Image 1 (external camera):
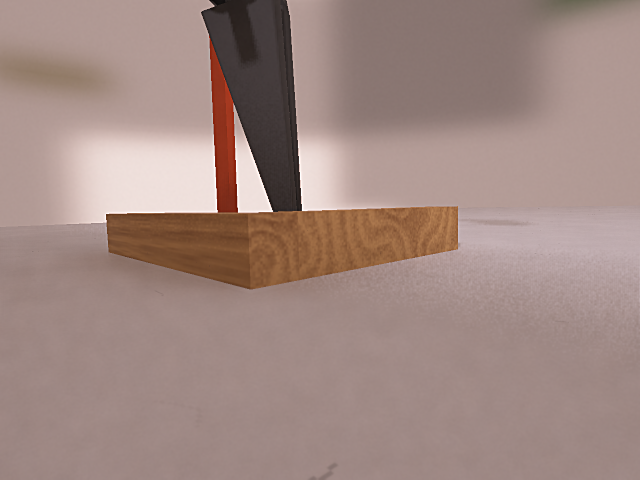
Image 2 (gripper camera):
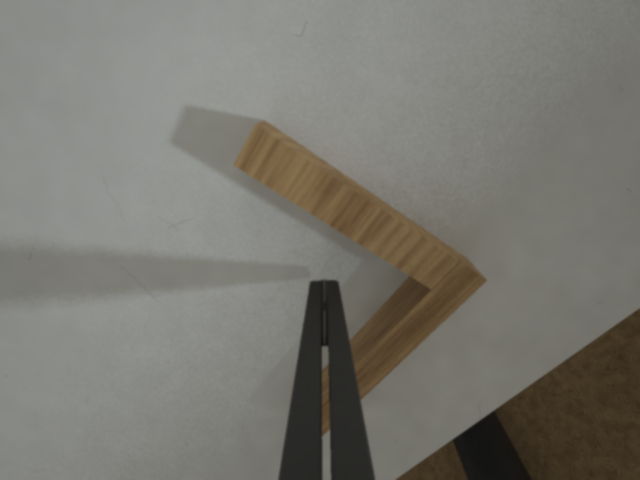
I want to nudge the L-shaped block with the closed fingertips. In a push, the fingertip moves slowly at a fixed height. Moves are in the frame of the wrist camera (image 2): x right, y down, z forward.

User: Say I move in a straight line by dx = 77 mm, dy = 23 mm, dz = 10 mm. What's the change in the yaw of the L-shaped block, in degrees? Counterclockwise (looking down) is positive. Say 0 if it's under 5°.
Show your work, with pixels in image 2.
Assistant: The push goes from [324, 284] to [454, 321].
In image 2, it goes mostly right.
The center of mass is at [364, 300].
The push's line passes through the center of mass.
Pushing right, through the center of mass, slides it with almost no turn.
Answer: 0

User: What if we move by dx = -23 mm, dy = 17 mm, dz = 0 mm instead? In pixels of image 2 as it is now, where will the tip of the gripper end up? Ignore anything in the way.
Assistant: [283, 314]

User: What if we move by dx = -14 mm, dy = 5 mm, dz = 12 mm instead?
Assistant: [300, 288]
